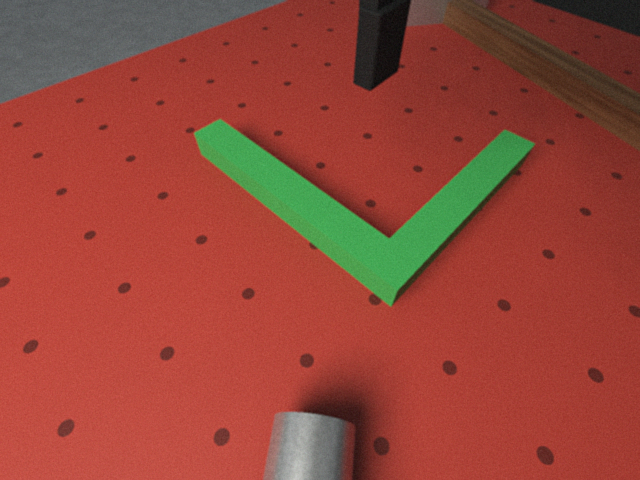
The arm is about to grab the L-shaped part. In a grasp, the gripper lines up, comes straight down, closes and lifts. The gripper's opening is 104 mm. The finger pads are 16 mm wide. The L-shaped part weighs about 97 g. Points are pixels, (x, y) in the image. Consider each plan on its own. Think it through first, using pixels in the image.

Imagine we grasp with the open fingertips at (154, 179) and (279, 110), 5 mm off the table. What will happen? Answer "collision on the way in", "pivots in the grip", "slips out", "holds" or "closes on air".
Way in: clear.
The fingers overlap it by 13 mm from their tips.
Width at the pads: 20 mm
Once gripped, the pads press on it head-on.
Weight: about 97 g
Center of mass: (367, 198), 113 mm horizontally from the middle of where it's gripped
The pads can hold that.
Answer: holds

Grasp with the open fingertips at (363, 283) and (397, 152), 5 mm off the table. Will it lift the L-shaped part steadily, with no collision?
Way in: a finger hits the L-shaped part at (384, 280).
Answer: No

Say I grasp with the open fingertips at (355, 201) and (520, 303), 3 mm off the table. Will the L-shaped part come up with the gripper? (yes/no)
Way in: clear.
The fingers overlap it by 15 mm from their tips.
Width at the pads: 21 mm
Once gripped, the pads press on it head-on.
Weight: about 97 g
Center of mass: (367, 198), 40 mm horizontally from the middle of where it's gripped
The pads can hold that.
Answer: yes

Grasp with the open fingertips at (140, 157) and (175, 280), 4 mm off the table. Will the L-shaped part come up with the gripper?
Way in: clear.
Between the pads: nothing. They close 30 mm to the side of it.
Answer: No

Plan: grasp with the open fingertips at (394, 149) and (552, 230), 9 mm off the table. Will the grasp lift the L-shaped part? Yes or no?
Way in: clear.
The fingers overlap it by 9 mm from their tips.
Width at the pads: 21 mm
Once gripped, the pads press on it head-on.
Weight: about 97 g
Center of mass: (367, 198), 65 mm horizontally from the middle of where it's gripped
The pads can hold that.
Answer: Yes

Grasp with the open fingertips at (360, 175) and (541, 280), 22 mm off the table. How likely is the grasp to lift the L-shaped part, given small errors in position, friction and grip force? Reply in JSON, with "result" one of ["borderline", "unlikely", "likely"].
Way in: clear.
Between the pads: nothing. They close 4 mm short of it.
Answer: {"result": "unlikely"}
